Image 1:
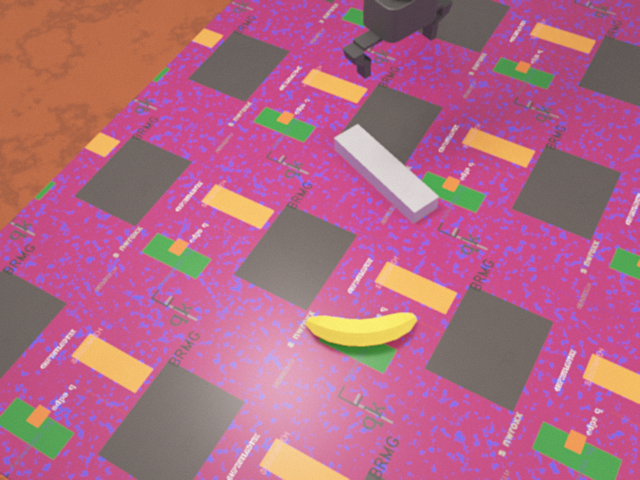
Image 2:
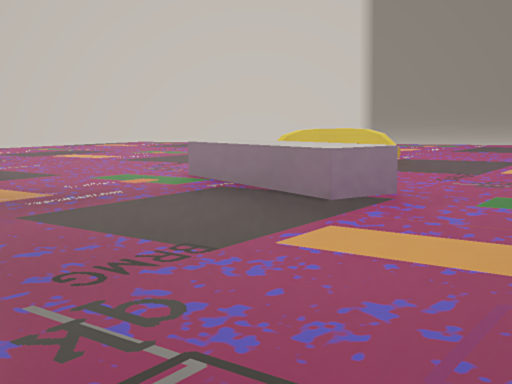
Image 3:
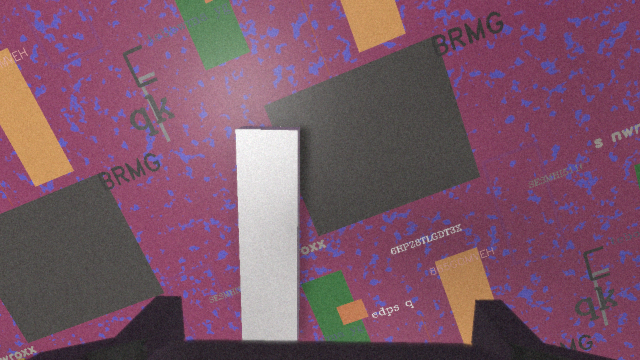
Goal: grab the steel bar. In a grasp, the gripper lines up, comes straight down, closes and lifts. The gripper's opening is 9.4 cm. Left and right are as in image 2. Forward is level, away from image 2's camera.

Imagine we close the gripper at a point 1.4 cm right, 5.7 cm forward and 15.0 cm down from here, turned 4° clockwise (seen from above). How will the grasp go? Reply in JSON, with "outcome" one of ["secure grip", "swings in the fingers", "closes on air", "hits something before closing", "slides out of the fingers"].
{"outcome": "secure grip"}
